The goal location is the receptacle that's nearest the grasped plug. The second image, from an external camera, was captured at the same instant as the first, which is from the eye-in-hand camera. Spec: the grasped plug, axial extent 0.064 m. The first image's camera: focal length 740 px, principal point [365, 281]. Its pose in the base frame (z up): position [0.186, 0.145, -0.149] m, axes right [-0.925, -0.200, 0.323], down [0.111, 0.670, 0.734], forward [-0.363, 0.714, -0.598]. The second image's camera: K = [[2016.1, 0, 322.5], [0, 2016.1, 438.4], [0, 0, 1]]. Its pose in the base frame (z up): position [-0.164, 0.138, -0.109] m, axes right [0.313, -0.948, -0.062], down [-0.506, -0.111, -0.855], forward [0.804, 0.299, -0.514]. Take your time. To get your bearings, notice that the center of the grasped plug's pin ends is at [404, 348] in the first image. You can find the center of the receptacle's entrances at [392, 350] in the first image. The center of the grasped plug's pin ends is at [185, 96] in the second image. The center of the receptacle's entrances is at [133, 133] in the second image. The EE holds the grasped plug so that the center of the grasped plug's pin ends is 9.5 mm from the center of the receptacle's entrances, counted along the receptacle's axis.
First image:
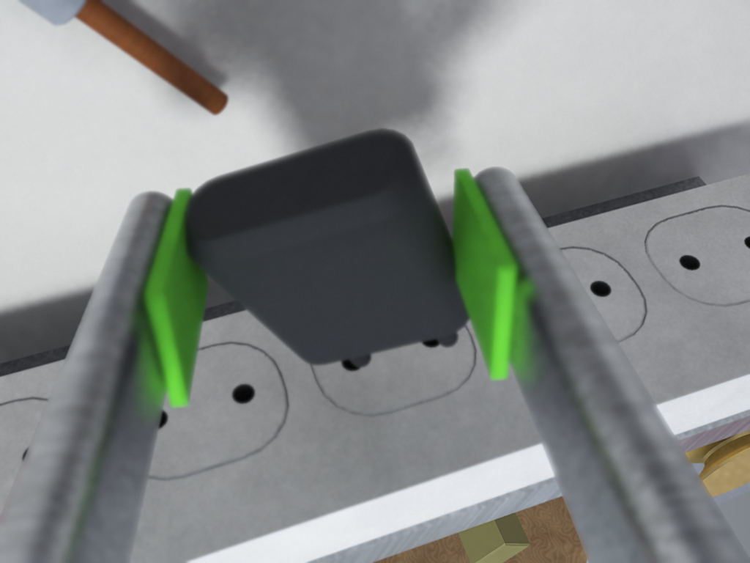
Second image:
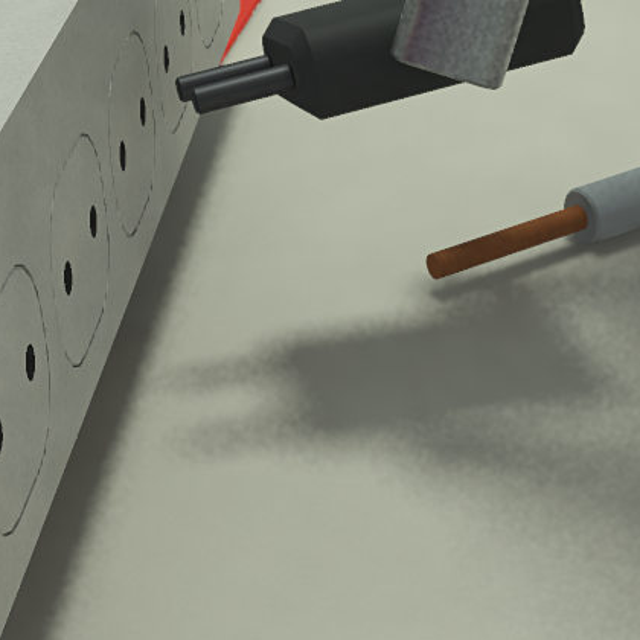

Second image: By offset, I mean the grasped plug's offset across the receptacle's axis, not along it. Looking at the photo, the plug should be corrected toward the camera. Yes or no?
No
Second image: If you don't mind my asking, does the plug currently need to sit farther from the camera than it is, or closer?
farther
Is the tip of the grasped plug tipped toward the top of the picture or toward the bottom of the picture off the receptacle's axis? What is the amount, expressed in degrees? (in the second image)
13.0° down
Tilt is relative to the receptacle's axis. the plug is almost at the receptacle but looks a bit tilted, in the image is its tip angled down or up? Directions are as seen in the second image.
its tip is angled down.
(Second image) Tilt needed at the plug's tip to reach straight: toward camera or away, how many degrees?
Away, 16.3°
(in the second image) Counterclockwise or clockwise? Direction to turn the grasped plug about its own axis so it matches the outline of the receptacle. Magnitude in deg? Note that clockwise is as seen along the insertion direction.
13.6° counterclockwise
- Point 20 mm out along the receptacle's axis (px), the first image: [393, 295]
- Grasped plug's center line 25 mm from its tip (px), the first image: [370, 301]
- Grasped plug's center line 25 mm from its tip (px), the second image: [331, 58]
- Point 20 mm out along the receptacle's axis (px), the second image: [252, 130]
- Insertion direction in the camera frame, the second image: [-0.99, 0.00, 0.11]
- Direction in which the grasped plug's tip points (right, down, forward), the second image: [-0.95, 0.27, -0.13]
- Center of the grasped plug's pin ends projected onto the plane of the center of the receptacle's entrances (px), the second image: [128, 97]
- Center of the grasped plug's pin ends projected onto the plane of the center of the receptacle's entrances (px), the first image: [403, 372]
